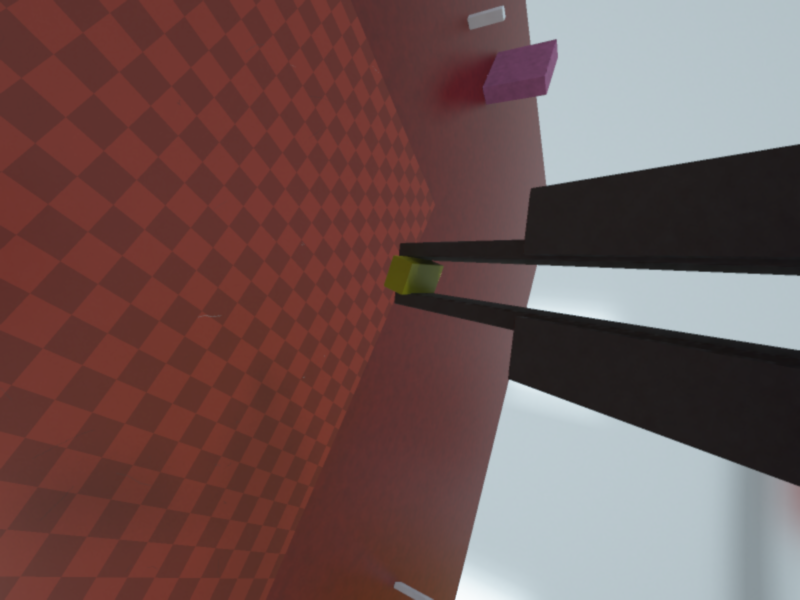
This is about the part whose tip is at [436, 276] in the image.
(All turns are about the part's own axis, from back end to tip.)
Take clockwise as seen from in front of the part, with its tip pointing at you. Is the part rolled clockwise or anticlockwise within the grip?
anticlockwise

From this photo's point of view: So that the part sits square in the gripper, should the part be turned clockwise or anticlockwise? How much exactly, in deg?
anticlockwise, 16°
